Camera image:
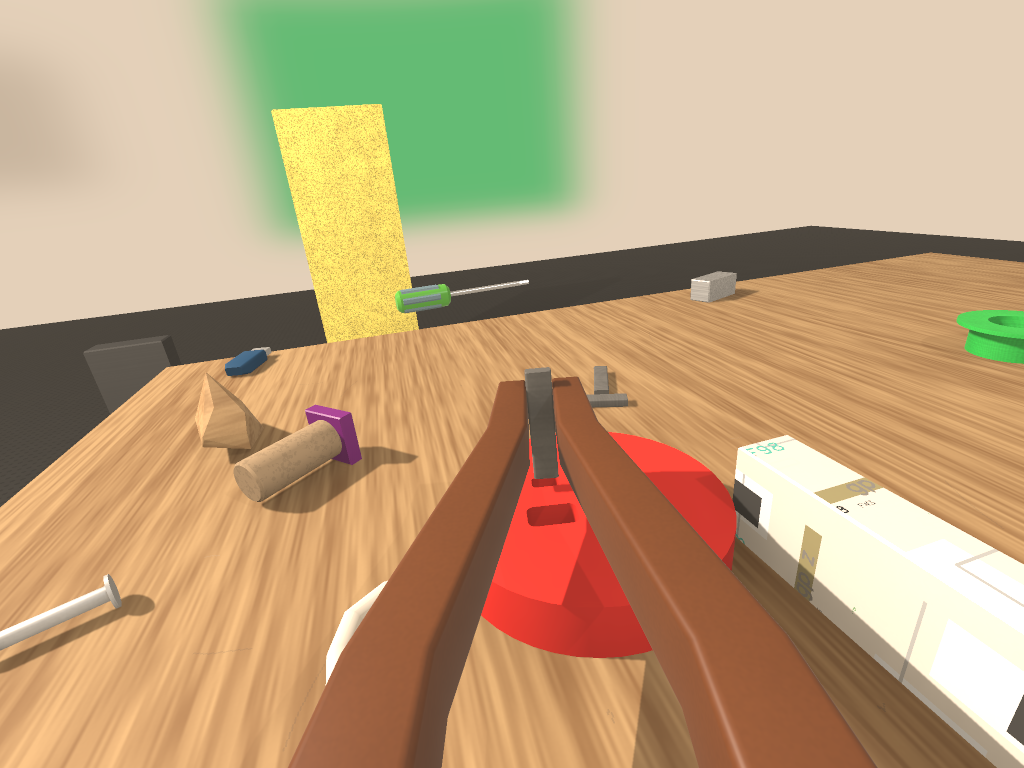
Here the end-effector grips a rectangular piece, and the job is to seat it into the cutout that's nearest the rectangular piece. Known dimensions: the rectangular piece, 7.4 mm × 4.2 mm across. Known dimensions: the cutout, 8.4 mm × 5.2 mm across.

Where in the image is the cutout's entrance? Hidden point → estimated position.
[545, 481]

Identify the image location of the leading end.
[546, 475]

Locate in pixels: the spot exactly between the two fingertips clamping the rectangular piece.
[540, 399]

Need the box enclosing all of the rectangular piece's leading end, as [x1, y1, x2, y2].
[534, 471, 559, 479]

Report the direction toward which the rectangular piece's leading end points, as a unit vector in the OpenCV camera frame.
[0.10, 0.95, 0.30]

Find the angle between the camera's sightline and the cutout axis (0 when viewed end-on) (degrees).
56.2

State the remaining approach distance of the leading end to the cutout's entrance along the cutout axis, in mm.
5 mm

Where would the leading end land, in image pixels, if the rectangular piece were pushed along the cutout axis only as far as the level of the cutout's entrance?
[547, 488]

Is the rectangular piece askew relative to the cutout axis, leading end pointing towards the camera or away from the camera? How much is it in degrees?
5.1° towards

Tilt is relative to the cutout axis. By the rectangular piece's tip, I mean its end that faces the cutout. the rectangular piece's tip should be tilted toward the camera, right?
no

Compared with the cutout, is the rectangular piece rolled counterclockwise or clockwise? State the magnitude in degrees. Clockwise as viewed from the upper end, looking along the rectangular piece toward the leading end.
4.9° clockwise

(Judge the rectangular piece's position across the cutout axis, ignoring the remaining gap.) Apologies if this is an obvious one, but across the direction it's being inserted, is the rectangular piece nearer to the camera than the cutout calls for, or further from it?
nearer
